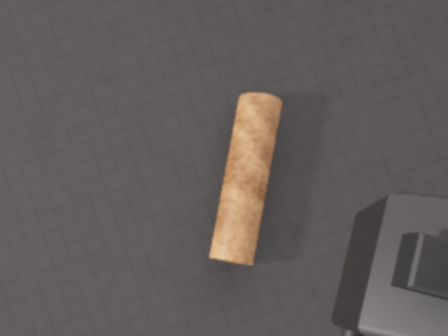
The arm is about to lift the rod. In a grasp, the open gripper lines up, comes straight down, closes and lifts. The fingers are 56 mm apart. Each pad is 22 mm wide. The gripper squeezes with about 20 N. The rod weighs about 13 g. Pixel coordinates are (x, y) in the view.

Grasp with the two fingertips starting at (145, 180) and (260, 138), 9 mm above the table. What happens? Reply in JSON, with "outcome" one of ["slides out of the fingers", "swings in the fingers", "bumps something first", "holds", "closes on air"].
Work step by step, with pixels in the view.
Way in: a finger hits the rod at (263, 108).
Answer: {"outcome": "bumps something first"}
